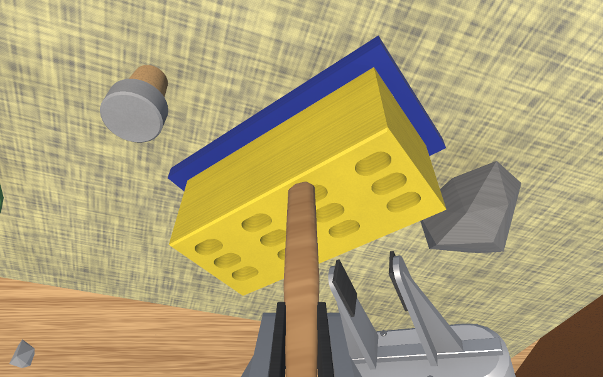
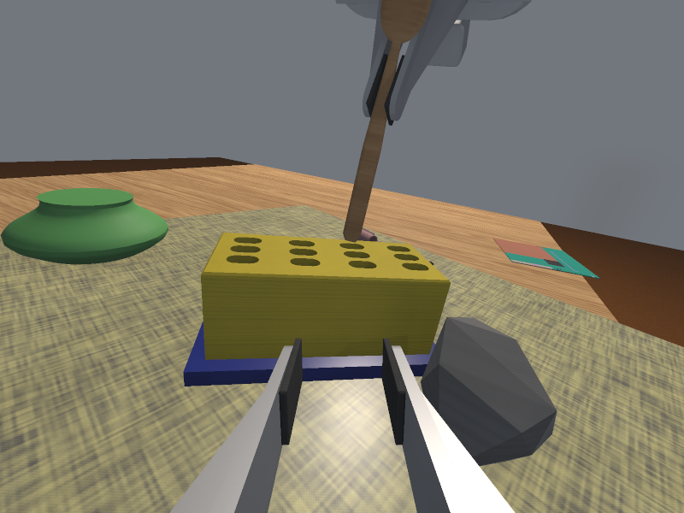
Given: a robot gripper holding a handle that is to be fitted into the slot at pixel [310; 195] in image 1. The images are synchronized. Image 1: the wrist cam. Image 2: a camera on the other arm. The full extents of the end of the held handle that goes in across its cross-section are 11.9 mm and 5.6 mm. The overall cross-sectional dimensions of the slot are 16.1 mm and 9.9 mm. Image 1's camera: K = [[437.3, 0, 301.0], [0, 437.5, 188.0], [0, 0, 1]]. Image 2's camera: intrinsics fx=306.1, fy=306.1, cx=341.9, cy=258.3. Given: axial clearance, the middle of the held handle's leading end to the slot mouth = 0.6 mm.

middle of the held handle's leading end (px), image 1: x=301, y=185
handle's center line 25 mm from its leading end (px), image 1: x=301, y=218
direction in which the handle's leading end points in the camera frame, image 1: [0.00, -0.52, 0.85]
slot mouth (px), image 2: x=351, y=246
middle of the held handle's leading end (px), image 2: x=350, y=241
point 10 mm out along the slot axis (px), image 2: x=354, y=231
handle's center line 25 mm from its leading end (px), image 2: x=358, y=203
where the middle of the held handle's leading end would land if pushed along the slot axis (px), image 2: x=350, y=241
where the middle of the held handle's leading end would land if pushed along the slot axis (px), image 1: x=301, y=184

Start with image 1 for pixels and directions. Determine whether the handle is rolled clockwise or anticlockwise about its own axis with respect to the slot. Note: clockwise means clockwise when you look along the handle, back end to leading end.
clockwise

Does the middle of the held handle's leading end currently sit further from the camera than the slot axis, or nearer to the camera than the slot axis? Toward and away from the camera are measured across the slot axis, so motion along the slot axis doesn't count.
nearer

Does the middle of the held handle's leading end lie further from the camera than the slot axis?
no

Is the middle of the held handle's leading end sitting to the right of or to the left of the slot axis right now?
left

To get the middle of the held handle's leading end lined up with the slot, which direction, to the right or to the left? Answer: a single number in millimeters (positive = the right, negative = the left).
4.2

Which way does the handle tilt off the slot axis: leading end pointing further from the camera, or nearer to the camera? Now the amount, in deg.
further, 12°

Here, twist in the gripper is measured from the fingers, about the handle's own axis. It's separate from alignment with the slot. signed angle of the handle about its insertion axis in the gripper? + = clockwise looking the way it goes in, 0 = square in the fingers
-15°
